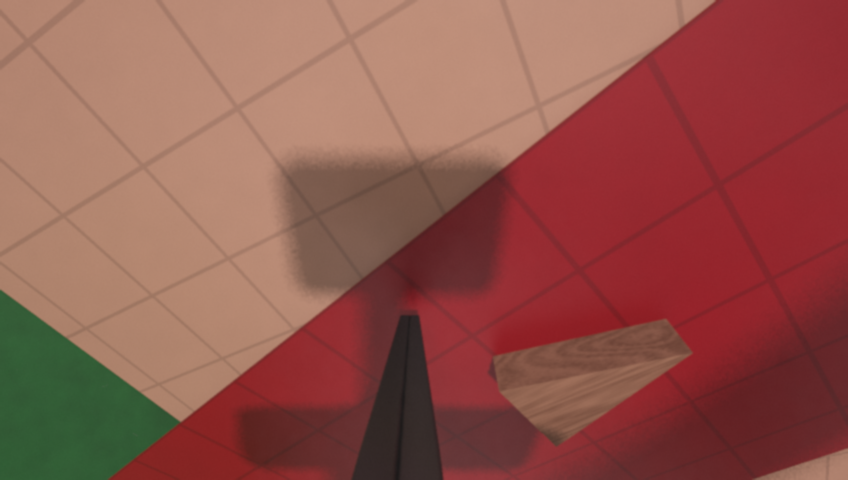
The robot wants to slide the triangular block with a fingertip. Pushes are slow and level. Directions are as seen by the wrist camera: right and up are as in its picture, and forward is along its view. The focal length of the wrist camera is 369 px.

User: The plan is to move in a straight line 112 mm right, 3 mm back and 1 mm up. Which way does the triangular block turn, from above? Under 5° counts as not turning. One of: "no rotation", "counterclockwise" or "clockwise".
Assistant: no rotation

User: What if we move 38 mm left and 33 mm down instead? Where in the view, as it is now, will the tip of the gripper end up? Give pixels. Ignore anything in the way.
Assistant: (298, 422)

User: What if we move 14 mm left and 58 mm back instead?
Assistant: (321, 399)

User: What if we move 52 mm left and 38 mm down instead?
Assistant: (258, 437)
